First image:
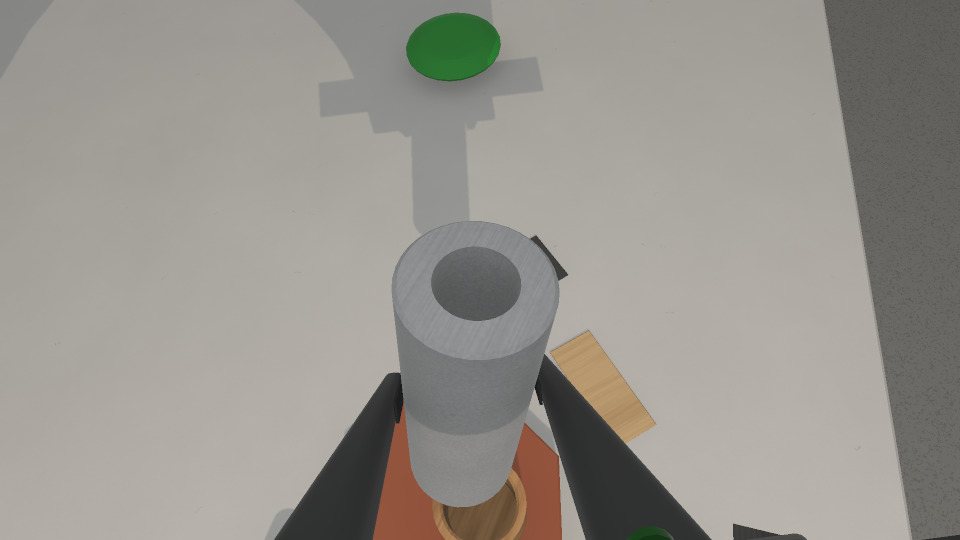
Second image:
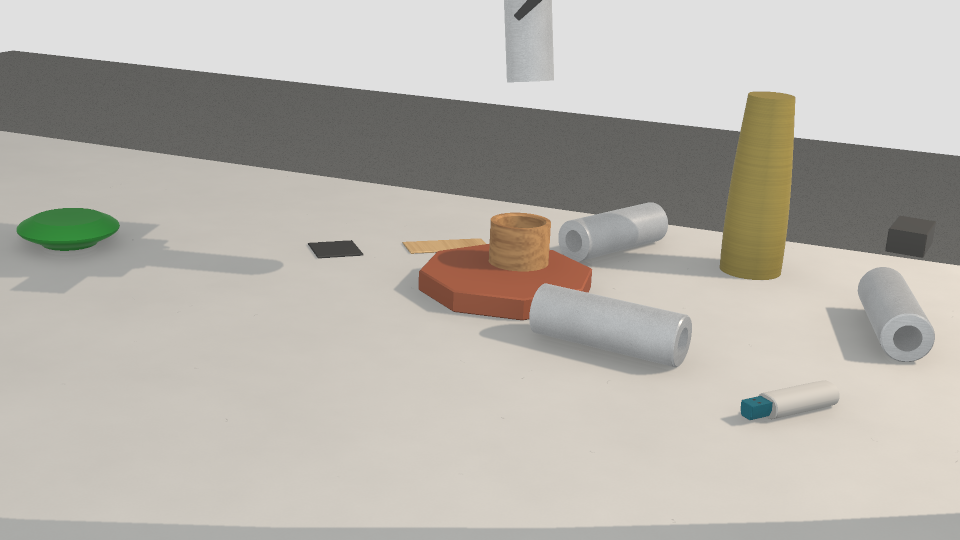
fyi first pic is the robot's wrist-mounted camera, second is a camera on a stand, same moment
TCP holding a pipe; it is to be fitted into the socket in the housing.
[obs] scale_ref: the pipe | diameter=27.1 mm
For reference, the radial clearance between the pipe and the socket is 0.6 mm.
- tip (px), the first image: (461, 454)
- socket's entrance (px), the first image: (479, 502)
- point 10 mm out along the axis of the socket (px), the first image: (477, 498)
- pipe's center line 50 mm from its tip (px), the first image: (469, 367)
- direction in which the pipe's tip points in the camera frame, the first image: [-0.06, 0.58, 0.81]
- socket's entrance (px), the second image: (520, 220)
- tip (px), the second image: (530, 81)
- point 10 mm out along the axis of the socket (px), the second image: (521, 204)
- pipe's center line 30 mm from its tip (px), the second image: (528, 27)
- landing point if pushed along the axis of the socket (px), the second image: (522, 220)
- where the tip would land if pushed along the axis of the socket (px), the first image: (482, 504)

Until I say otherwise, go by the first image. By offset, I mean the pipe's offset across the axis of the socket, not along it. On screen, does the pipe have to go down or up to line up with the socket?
Up

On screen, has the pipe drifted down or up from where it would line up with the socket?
Down

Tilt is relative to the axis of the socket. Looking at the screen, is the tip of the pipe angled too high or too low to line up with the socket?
Too low

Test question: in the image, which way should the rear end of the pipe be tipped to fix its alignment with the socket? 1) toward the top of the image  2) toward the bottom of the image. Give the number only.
2

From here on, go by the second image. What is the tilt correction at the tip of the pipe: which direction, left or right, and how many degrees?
Left, 5.3°

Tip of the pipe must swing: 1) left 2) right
1
